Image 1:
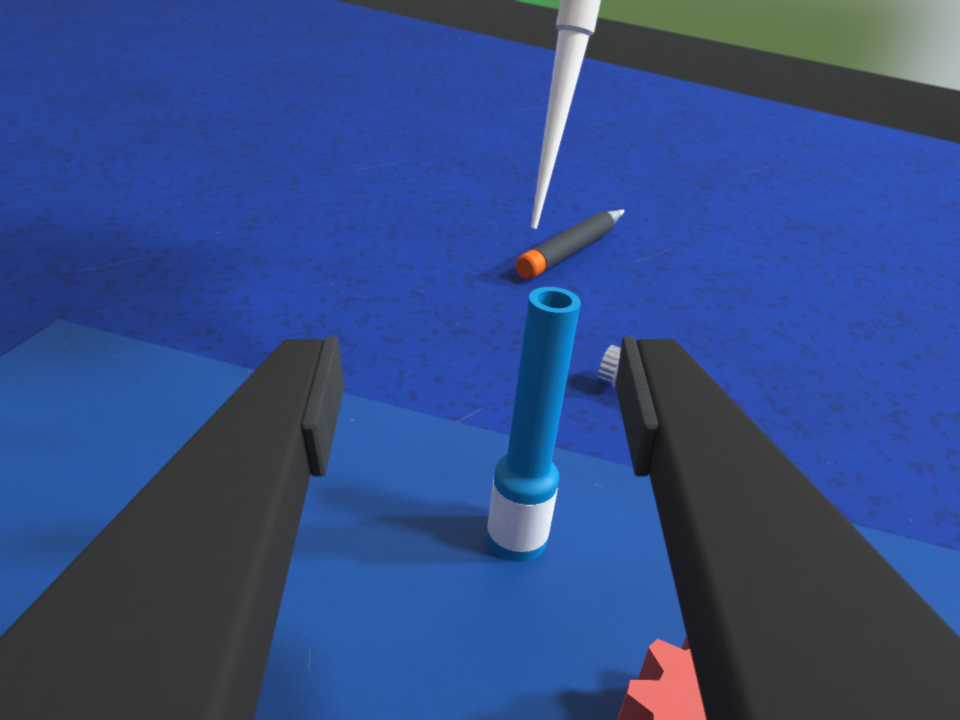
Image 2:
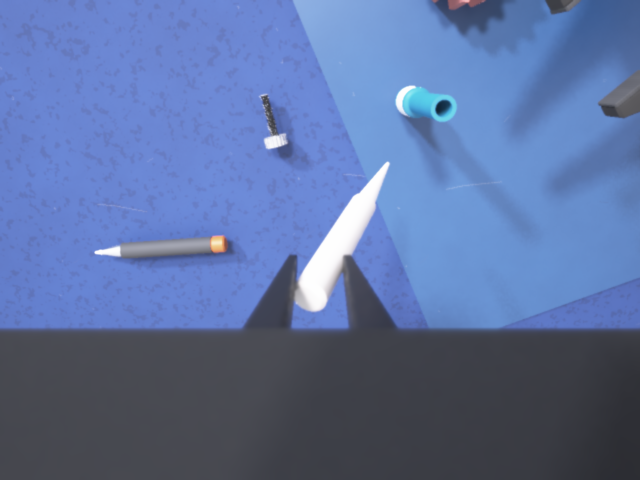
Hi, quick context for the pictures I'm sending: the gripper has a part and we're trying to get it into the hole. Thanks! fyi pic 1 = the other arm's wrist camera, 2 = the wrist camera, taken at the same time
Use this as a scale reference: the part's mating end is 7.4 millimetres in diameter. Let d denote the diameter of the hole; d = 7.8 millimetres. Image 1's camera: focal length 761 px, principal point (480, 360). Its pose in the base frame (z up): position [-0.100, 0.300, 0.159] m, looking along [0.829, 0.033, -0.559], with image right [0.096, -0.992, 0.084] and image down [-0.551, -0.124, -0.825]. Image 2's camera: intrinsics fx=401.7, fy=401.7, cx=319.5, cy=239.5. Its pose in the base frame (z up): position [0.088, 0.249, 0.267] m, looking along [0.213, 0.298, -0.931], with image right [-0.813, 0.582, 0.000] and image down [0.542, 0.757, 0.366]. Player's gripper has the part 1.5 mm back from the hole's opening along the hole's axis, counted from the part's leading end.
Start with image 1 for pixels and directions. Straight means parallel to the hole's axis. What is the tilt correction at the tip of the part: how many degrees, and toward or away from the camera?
20° away from the camera
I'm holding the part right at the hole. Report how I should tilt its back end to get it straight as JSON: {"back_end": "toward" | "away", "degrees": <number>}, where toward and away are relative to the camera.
{"back_end": "toward", "degrees": 20}
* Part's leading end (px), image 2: (387, 164)
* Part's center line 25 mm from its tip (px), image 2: (376, 182)
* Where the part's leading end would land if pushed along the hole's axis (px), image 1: (533, 233)
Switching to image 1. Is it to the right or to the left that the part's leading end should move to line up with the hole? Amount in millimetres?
7.5 mm right
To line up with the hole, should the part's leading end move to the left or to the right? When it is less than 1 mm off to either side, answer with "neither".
Right
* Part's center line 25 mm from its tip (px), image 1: (554, 128)
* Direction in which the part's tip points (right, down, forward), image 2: [0.33, -0.47, 0.82]
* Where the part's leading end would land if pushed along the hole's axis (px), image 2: (387, 163)
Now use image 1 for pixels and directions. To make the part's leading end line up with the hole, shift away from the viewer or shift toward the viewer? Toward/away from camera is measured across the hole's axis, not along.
Toward
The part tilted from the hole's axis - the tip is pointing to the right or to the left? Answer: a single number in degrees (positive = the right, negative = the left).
-4
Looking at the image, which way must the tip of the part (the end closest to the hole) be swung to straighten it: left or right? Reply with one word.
right
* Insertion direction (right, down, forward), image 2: [0.00, -0.37, 0.93]
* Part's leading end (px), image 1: (533, 227)
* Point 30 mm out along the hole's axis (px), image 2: (466, 113)
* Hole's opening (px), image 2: (443, 108)
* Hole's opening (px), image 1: (554, 299)
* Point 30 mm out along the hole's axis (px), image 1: (575, 169)
